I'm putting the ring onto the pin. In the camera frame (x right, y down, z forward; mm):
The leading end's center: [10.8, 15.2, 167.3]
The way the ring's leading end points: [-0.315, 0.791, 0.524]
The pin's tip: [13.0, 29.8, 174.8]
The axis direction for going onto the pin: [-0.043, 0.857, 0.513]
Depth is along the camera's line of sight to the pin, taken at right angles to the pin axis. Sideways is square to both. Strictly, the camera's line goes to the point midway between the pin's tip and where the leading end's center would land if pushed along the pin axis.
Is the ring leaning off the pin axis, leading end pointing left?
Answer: yes
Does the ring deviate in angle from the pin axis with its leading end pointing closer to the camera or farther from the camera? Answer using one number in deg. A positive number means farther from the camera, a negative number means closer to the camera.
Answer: 1
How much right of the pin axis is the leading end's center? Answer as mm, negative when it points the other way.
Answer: -3
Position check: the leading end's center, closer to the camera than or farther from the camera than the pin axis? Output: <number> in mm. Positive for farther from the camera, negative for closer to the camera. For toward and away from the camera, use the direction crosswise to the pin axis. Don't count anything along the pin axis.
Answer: 1
